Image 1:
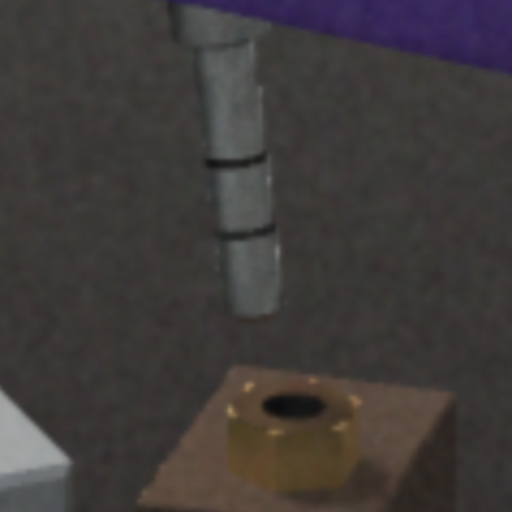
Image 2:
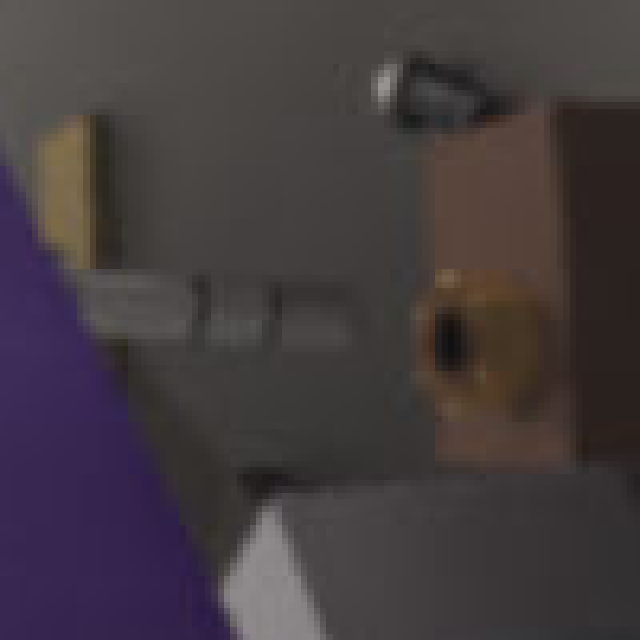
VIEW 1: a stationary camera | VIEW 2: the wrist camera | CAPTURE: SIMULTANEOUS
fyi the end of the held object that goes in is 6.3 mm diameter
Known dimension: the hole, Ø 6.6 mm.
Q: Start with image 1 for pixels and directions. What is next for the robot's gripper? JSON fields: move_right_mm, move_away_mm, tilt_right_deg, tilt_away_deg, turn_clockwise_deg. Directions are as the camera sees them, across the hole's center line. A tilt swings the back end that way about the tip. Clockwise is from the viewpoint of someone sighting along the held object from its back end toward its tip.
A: {"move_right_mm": 3.9, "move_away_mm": -4.4, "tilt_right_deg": 7, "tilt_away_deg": -7, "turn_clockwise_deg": 0}
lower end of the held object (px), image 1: (255, 315)
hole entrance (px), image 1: (293, 406)
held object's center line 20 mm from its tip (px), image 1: (232, 127)
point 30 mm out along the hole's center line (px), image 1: (294, 133)
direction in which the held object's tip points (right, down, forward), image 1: [0.14, 0.97, 0.22]
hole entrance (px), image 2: (448, 342)
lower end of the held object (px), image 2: (354, 318)
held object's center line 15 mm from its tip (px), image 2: (213, 309)
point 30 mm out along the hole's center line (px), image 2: (176, 353)
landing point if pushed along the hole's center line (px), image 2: (421, 315)
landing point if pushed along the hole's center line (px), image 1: (255, 388)
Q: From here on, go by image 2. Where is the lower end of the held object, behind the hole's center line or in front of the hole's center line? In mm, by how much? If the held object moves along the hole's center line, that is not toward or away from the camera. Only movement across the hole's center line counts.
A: 5.1 mm behind
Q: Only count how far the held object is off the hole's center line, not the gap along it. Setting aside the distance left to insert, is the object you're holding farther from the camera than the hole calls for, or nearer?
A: Farther
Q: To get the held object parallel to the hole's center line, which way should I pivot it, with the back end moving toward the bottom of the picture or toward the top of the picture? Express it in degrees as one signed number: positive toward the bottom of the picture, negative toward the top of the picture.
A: 4.7
